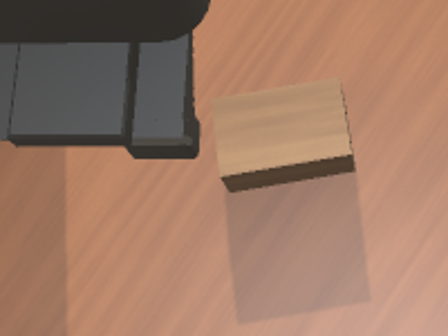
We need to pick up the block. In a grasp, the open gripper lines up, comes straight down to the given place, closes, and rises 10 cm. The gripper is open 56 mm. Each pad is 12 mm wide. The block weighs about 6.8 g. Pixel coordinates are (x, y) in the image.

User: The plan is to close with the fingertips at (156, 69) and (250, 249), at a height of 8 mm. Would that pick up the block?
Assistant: No
